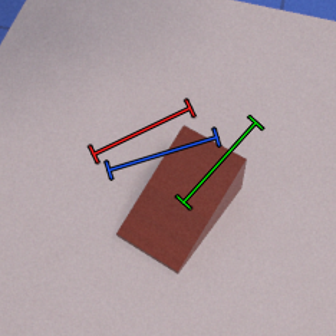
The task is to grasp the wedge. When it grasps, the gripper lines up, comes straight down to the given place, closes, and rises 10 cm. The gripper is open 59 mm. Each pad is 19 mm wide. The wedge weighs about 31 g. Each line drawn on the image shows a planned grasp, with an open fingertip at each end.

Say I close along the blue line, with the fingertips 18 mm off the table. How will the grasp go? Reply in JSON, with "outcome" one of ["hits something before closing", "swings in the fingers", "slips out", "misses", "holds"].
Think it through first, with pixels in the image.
Open fingertips: (108, 170) and (216, 137)
Way in: clear.
The fingers overlap it by 9 mm from their tips.
They meet a corner or a slope.
That's too steep for friction to hold.
Answer: {"outcome": "slips out"}
